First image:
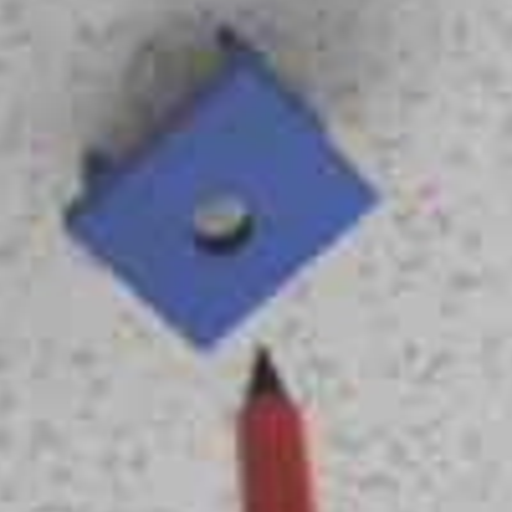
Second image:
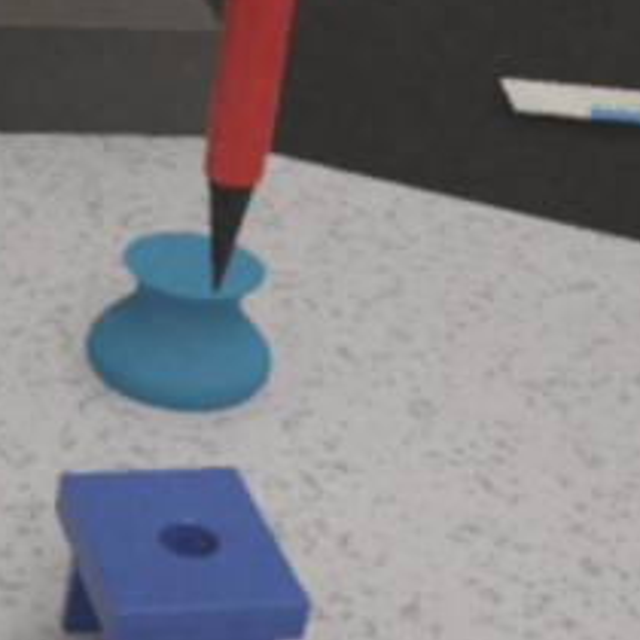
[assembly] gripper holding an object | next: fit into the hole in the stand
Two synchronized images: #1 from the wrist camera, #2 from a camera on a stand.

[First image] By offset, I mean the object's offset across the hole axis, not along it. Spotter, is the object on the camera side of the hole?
Yes
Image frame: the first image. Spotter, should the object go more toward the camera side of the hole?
No
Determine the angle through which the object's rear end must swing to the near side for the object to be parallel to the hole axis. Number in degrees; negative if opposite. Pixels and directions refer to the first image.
-1
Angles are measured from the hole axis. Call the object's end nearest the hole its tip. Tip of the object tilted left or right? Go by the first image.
Right
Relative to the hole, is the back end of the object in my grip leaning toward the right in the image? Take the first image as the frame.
No
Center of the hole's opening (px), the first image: [221, 227]
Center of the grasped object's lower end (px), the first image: [261, 345]
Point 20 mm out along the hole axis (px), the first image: [238, 285]
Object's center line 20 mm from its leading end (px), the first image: [269, 424]
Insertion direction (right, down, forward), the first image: [-0.17, -0.53, 0.83]
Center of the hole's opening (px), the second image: [188, 538]
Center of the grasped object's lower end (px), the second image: [215, 291]
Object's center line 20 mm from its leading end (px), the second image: [233, 171]
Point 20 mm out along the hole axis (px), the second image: [209, 434]
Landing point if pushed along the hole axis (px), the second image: [170, 531]
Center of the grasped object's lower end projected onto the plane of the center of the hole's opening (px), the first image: [221, 207]
